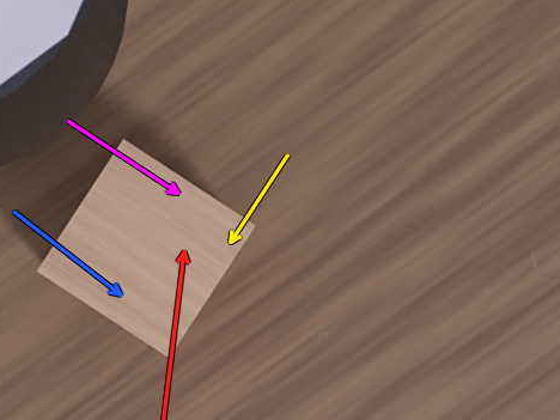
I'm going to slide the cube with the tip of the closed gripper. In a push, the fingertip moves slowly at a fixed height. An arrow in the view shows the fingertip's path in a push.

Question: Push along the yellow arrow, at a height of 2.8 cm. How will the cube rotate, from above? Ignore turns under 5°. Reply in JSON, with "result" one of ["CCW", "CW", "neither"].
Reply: {"result": "CW"}

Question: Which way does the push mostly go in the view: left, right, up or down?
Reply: down
